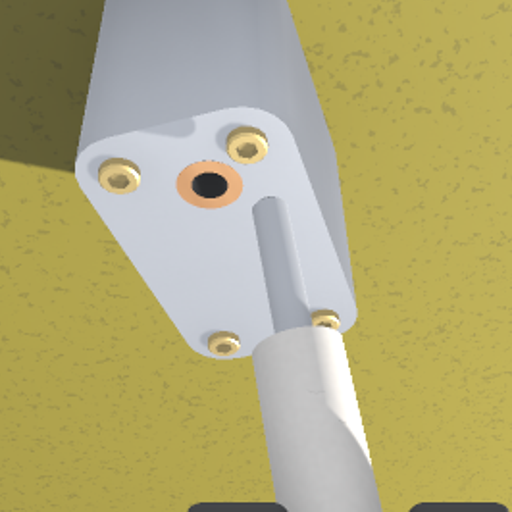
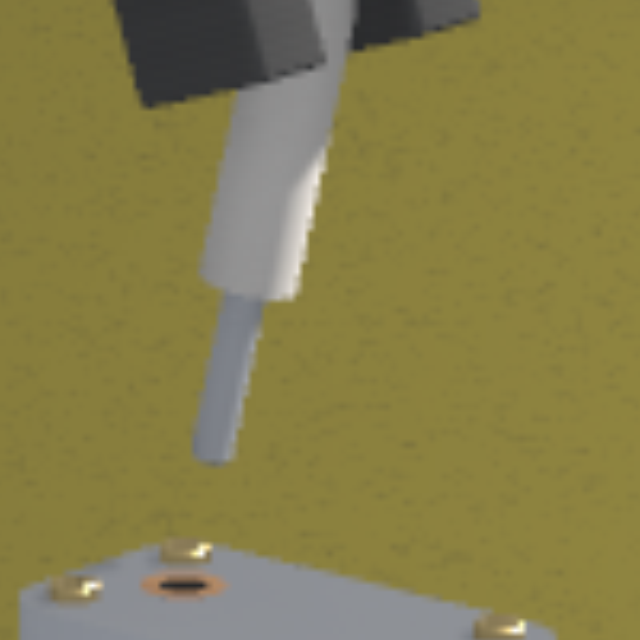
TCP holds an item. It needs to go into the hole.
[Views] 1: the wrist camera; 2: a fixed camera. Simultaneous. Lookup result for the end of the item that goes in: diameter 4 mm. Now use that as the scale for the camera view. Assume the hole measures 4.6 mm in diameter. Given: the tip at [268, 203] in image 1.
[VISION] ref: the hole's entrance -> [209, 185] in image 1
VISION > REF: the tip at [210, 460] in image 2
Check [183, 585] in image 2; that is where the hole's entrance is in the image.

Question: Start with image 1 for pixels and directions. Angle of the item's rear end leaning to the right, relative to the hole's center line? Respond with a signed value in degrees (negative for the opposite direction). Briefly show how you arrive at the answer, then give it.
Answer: Tip at [268, 203]
30 mm back along its center line: [320, 463]
If it were straight, that would be at [280, 447]
The difference has a component of 42.8 px to the right
At about 11.06 px/mm, that's 42.8 / 11.06 = 3.9 mm
Its rear end leans asin(3.9 / 30) = 7° that way, so its tip points to the left
Answer: +7
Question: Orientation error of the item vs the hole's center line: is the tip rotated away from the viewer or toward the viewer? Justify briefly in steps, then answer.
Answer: If it were straight, the item would be seen about 45° from end-on
It's seen about 55° from end-on
Its rear end leans 55 - 45 = 10° away from the viewer, so its tip points toward the viewer
Answer: toward
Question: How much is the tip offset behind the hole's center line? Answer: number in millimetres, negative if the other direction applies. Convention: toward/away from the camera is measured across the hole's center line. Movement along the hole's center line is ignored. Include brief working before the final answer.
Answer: Image 1: tip at [268, 203], hole at [209, 185]
Image 2: tip at [210, 460], hole at [183, 585]
Let g be the gap along the axis, d the offset away from image 1's camera, and s the offset to the right in image 1
s ≈ 6.9 mm
In image 1 it looks 1.9 mm out along the axis: 0.7 g + 0.72 d - 0.04 s = 1.9
In image 2 it looks 11.8 mm out along the axis: 0.96 g - 0.25 d + 0.15 s = 11.8
Solving: g = 9.6 mm, d = -6.3 mm
Answer: -6.3
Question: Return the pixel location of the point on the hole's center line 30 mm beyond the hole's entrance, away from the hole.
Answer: [205, 393]
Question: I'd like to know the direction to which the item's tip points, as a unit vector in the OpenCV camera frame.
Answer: [-0.21, -0.83, 0.51]
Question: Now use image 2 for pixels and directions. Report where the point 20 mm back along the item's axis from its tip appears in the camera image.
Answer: [252, 261]
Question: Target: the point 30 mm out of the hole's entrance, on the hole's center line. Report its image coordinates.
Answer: [184, 273]
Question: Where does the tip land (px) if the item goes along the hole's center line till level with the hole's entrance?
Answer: [209, 557]
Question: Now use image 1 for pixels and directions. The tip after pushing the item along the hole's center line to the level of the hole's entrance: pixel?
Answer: [265, 147]
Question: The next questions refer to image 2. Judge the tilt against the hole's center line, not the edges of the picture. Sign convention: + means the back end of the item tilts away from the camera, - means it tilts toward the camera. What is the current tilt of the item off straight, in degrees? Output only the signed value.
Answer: -4
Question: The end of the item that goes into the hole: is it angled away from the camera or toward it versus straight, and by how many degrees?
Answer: Away from the camera, 4°
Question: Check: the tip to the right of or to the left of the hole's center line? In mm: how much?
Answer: right, 2.5 mm
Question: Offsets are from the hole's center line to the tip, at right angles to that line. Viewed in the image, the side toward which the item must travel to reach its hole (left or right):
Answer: Left
